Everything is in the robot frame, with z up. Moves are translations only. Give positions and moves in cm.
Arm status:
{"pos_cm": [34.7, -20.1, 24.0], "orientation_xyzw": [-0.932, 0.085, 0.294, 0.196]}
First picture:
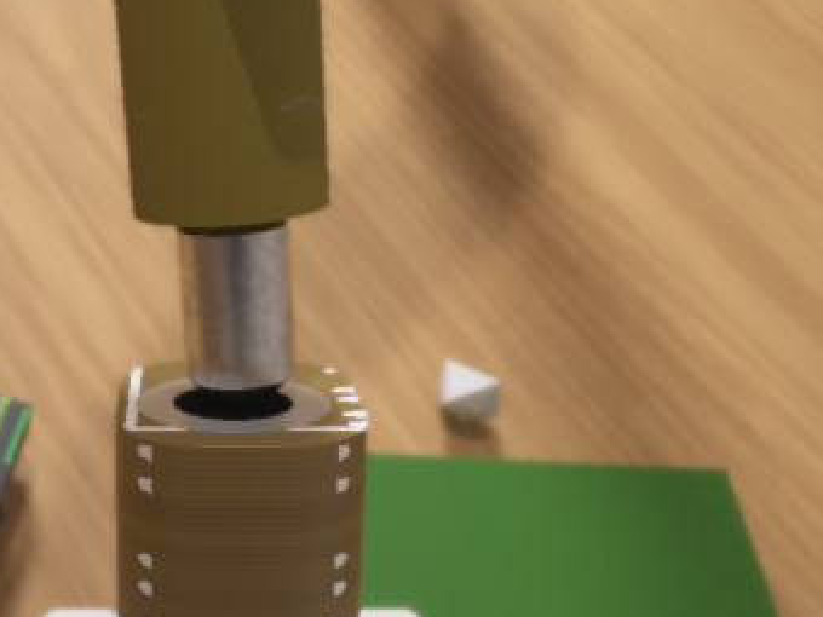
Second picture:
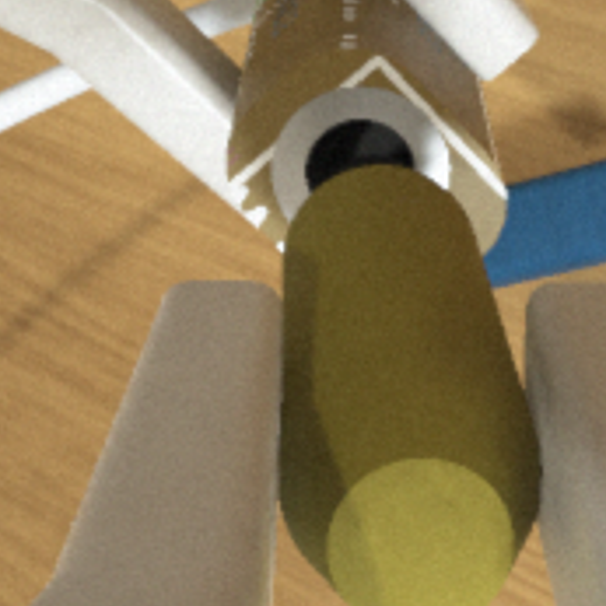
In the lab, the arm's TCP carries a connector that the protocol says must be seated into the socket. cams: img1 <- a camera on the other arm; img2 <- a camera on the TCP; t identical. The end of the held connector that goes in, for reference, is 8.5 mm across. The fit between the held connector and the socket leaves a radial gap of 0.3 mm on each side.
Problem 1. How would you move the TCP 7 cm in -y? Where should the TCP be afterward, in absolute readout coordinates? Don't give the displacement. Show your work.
Now at [34.7, -20.1, 24.0]
Move by [0.0, -7.0, 0.0]
x: 34.7 + 0.0 = 34.7
y: -20.1 - 7.0 = -27.1
z: 24.0 + 0.0 = 24.0
Final answer: [34.7, -27.1, 24.0]
